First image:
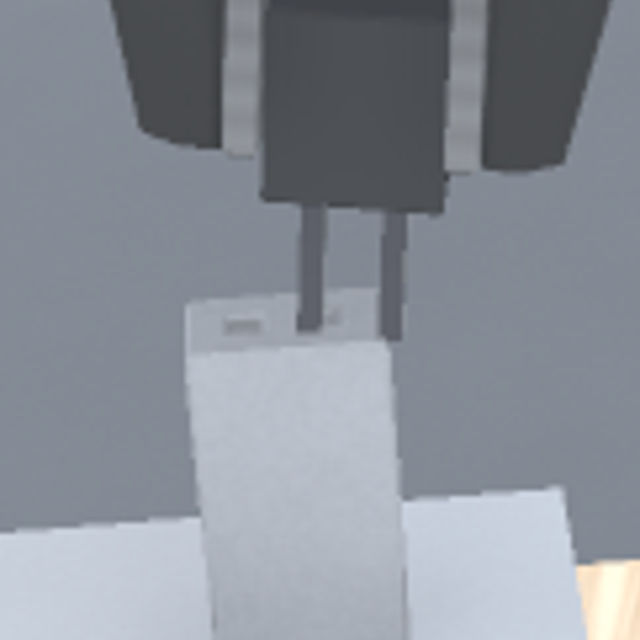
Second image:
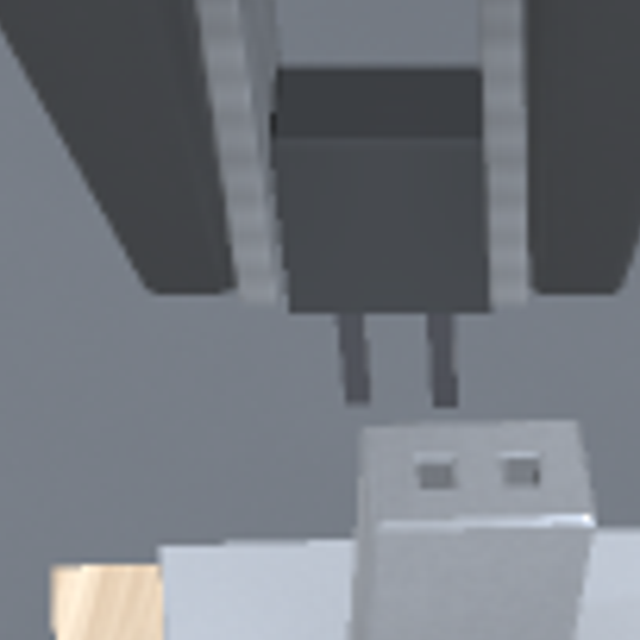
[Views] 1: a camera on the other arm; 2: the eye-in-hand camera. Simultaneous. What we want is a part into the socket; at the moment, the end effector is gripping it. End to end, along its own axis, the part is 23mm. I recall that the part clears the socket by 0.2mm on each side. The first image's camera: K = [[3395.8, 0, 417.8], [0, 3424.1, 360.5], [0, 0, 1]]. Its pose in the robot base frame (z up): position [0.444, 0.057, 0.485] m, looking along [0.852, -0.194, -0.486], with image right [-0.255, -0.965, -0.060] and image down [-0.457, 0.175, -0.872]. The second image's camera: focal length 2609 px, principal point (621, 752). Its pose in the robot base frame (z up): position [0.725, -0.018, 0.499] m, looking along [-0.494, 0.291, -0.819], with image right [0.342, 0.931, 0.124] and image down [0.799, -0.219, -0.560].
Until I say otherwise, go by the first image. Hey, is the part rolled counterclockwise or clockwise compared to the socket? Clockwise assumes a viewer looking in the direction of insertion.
clockwise

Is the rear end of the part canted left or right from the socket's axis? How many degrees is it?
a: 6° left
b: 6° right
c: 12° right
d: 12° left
b

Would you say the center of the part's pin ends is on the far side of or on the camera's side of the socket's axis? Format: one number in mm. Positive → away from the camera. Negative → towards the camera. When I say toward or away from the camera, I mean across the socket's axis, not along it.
-4.7

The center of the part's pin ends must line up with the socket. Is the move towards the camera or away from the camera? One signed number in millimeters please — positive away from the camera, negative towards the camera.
4.7
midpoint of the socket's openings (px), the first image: (285, 320)
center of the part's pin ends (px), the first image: (350, 331)
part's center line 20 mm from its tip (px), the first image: (362, 37)
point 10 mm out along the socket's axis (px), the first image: (272, 179)
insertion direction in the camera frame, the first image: [0.06, 0.87, 0.49]
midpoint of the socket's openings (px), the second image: (479, 470)
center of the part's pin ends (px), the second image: (402, 396)
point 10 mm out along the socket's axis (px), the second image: (493, 353)
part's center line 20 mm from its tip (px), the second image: (382, 140)
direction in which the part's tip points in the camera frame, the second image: [-0.02, 0.56, 0.83]
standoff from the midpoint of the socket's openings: 1.4 mm
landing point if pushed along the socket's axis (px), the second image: (401, 412)
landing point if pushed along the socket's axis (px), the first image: (351, 350)

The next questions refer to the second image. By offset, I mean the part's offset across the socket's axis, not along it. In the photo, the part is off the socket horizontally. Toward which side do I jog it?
The right side

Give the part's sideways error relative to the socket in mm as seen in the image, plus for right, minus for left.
-4.9 mm

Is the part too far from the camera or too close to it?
Too far from the camera, by 3.8 mm.

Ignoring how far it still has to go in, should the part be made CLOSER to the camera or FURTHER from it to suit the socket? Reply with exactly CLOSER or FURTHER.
CLOSER
